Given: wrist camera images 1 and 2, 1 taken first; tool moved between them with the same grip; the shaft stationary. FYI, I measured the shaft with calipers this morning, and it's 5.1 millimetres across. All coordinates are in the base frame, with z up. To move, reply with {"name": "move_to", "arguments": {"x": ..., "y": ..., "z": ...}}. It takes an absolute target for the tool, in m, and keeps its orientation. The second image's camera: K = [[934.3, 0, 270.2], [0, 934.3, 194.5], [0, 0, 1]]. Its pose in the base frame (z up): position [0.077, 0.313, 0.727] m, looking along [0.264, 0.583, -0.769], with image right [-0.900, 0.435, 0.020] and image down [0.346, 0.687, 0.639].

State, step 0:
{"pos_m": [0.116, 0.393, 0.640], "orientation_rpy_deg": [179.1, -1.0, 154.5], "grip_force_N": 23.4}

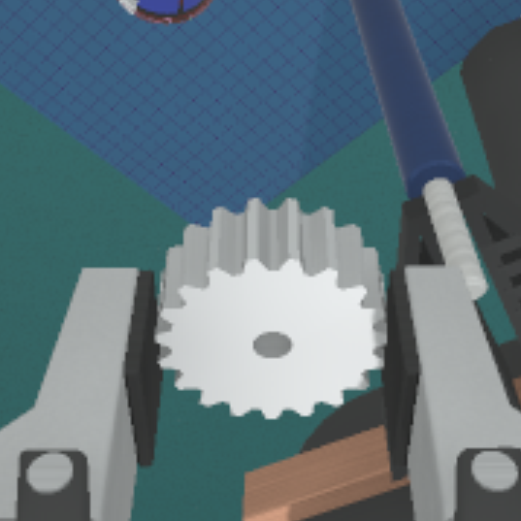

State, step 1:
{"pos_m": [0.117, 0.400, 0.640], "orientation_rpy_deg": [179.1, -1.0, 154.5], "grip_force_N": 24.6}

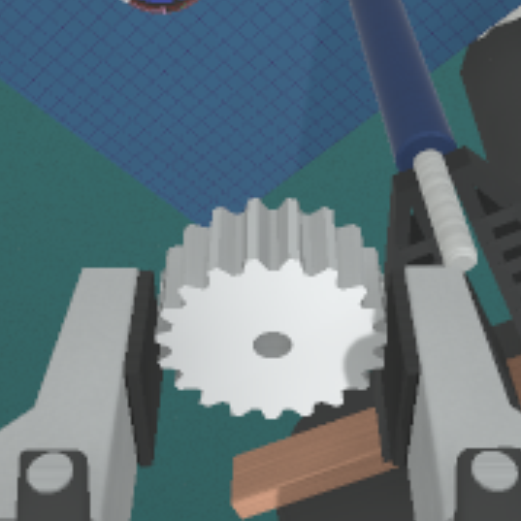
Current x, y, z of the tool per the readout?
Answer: [0.117, 0.400, 0.640]
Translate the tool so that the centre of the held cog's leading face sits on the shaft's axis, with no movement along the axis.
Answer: {"name": "move_to", "arguments": {"x": 0.092, "y": 0.413, "z": 0.639}}
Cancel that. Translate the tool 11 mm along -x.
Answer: {"name": "move_to", "arguments": {"x": 0.106, "y": 0.400, "z": 0.640}}
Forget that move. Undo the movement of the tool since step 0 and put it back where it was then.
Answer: {"name": "move_to", "arguments": {"x": 0.116, "y": 0.393, "z": 0.640}}
